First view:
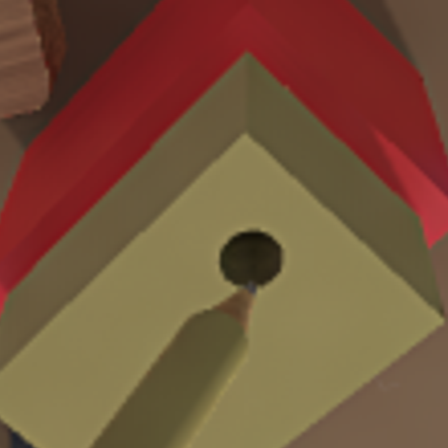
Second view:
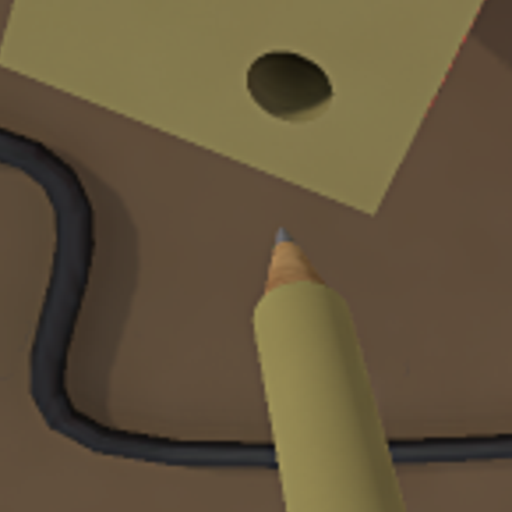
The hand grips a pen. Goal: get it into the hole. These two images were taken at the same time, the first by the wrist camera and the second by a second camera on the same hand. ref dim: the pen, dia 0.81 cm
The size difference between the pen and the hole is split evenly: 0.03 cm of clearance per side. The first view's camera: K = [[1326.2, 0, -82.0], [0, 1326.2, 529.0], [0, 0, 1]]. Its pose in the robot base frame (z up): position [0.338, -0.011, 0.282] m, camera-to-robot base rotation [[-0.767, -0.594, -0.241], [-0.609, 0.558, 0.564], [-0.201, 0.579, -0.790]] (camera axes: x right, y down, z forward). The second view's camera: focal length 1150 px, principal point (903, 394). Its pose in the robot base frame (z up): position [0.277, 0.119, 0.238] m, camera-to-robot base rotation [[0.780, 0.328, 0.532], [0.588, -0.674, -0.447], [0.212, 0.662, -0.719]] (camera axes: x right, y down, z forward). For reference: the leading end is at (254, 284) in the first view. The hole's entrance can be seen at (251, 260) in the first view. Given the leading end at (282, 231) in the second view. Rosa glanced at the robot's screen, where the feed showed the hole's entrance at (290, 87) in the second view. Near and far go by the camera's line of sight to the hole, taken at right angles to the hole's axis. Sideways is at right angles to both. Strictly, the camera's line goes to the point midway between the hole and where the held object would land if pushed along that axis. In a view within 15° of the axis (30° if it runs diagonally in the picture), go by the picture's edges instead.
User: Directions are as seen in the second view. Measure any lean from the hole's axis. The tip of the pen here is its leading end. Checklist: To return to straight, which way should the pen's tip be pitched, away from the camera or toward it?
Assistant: The tip should be pitched 10° toward the camera.
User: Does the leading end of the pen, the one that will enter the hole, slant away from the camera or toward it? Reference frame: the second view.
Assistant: away
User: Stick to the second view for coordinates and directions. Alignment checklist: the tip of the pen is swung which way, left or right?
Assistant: left
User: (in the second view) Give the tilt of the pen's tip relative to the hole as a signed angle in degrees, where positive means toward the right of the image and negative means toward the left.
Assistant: -13°
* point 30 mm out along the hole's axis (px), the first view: (250, 365)
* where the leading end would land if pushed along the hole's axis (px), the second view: (313, 133)
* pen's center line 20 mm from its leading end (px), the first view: (203, 356)
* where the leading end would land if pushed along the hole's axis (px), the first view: (254, 219)
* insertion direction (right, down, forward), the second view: [-0.21, -0.66, 0.72]
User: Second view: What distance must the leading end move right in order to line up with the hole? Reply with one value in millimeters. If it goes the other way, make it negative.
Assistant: -3.6
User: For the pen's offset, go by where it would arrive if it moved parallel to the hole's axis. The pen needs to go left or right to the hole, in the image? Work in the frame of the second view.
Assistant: Left
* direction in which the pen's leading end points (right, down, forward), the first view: [0.46, -0.53, 0.71]
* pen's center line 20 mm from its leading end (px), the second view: (307, 339)
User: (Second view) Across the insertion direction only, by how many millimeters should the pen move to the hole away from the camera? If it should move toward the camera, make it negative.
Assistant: -4.6 mm
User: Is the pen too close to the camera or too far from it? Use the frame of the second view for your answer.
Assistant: Too far
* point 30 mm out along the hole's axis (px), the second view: (235, 239)
